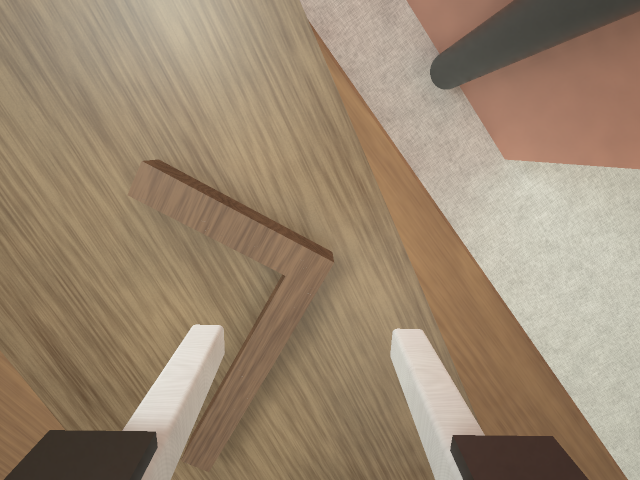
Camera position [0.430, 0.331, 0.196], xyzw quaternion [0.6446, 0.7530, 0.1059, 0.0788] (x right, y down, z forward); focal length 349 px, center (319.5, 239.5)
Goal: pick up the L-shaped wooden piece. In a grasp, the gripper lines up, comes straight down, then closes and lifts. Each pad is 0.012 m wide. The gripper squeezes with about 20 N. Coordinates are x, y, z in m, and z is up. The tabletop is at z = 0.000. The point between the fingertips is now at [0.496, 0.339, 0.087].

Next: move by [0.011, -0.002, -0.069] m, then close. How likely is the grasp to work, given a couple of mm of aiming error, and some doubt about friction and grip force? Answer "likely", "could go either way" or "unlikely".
could go either way
